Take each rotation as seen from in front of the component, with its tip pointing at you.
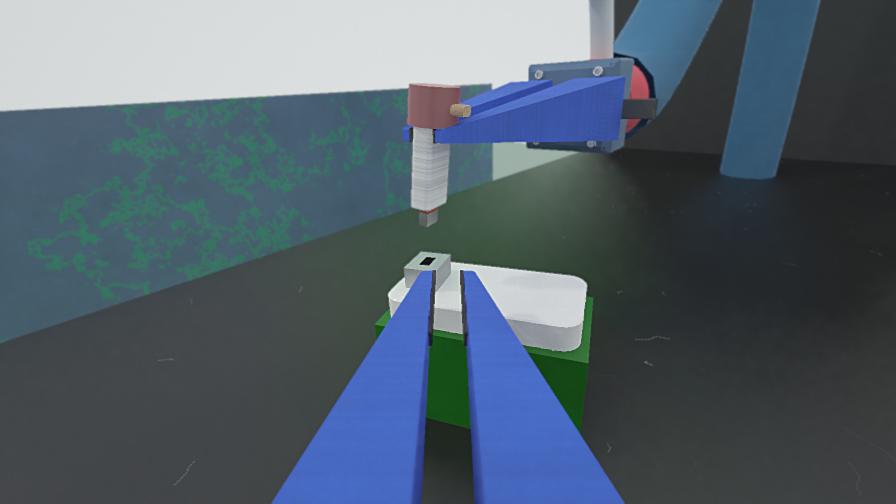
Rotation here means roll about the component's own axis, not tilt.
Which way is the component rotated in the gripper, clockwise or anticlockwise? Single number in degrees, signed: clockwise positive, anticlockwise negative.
8.1
